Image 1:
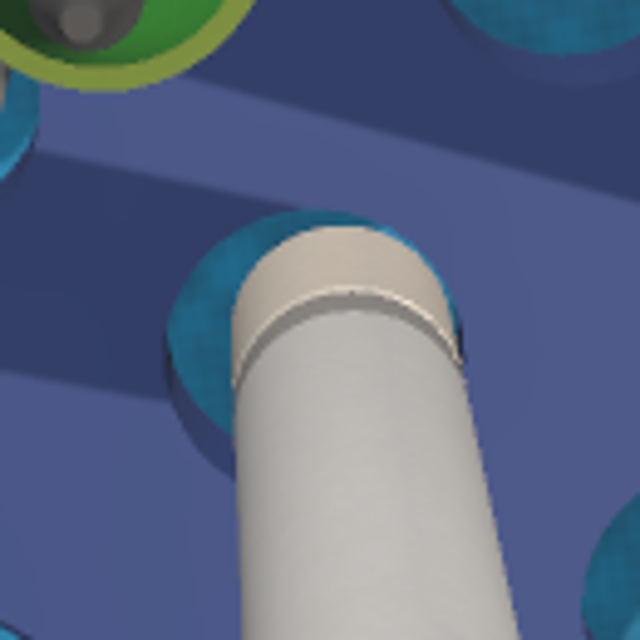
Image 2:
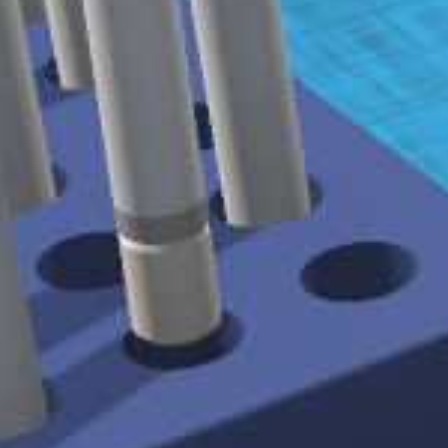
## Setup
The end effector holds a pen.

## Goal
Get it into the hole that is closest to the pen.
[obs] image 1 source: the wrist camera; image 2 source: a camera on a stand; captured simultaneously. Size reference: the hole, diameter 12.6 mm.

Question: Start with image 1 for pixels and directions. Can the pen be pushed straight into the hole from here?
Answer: Not yet. Shift the pen 1.3 mm toward the bottom of the picture. Then slide it straight in.
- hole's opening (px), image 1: (313, 357)
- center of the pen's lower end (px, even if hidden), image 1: (340, 328)
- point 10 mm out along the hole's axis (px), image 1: (317, 411)
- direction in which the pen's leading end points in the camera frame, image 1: [0.03, -0.31, 0.95]
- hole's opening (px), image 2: (183, 337)
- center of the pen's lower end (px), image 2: (178, 328)
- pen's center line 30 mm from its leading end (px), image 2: (141, 71)
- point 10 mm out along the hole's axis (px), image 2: (168, 254)
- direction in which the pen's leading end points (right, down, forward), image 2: [0.01, 0.84, 0.55]
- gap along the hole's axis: 0.3 mm
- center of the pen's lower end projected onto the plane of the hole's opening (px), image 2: (178, 330)
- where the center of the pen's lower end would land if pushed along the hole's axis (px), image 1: (340, 326)
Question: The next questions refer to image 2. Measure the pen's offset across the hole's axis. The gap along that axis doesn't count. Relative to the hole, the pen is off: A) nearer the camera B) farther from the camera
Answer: B
